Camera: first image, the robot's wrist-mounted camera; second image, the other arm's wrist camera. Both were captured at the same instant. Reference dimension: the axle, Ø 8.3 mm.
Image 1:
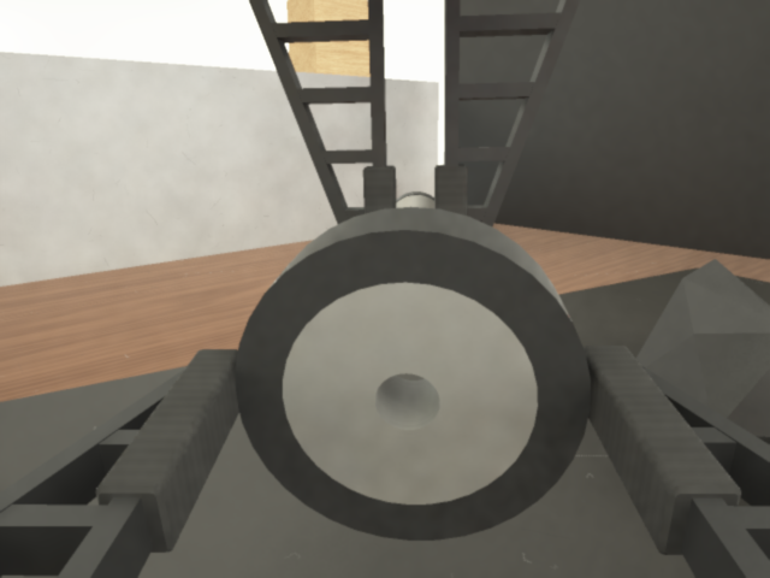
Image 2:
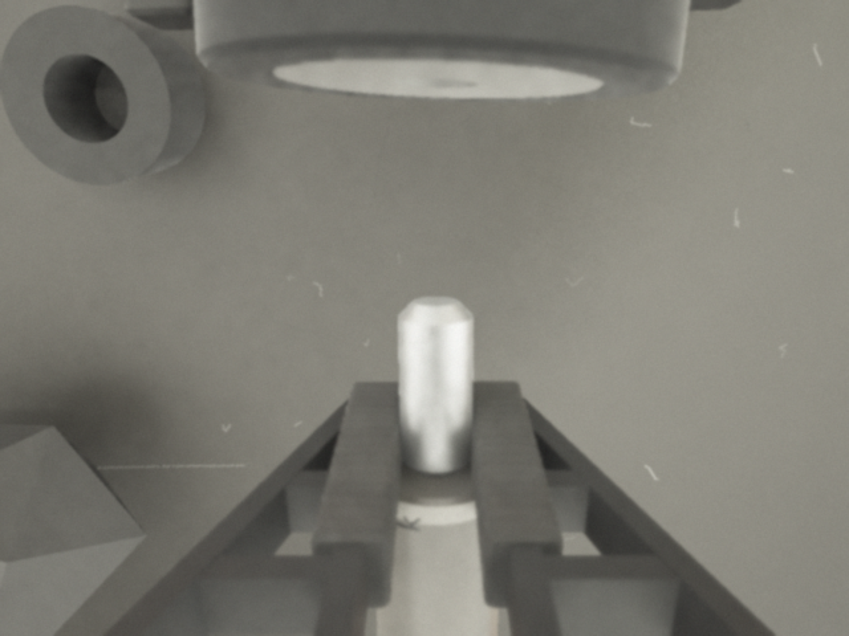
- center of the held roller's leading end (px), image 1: (412, 356)
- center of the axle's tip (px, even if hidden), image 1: (415, 289)
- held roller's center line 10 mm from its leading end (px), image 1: (408, 389)
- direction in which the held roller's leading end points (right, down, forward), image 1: [0.10, -0.35, 0.93]
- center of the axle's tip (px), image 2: (435, 301)
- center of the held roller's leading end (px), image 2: (437, 83)
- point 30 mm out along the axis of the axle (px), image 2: (433, 3)
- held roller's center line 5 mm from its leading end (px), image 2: (439, 31)
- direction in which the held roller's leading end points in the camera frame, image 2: [-0.04, 0.97, 0.26]
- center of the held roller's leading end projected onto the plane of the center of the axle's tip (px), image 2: (438, 297)
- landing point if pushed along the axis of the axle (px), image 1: (413, 300)

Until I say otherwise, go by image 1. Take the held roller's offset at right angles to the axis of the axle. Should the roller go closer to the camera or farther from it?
Closer

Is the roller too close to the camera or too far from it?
Too far

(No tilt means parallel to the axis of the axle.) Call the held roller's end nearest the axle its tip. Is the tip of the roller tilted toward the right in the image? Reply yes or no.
yes

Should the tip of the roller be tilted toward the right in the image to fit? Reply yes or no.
no

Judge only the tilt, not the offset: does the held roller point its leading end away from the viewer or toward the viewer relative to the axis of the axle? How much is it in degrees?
0 degrees

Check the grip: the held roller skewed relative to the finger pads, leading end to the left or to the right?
right

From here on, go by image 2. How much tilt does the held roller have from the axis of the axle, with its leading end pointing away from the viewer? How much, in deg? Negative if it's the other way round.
0
